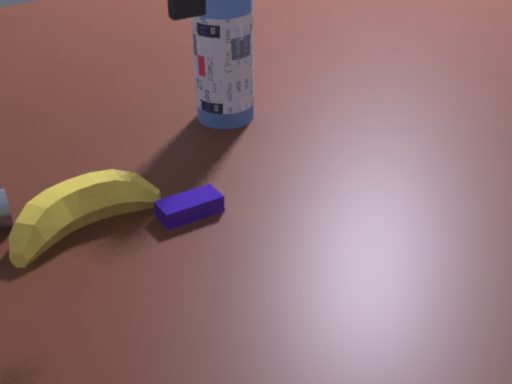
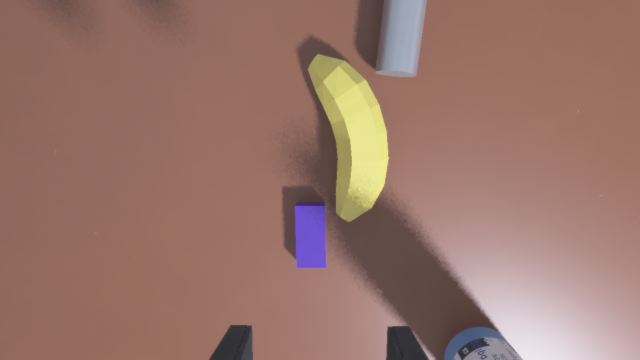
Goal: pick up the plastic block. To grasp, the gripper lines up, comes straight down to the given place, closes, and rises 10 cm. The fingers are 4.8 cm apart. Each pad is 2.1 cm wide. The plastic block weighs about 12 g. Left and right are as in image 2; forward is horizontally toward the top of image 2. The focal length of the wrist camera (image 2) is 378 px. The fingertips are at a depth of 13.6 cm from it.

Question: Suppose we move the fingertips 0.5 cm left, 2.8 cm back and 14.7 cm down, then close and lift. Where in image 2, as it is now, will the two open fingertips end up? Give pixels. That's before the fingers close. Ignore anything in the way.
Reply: [281, 267] and [345, 268]

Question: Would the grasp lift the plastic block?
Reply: Yes

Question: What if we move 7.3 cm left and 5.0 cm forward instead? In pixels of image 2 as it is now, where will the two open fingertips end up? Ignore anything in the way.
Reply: [32, 217] and [173, 218]

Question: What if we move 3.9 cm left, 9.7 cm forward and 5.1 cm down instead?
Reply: [181, 87] and [287, 88]

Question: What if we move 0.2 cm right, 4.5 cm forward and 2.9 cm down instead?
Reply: [265, 212] and [381, 213]

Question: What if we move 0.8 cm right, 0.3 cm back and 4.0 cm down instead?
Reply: [284, 305] and [387, 306]
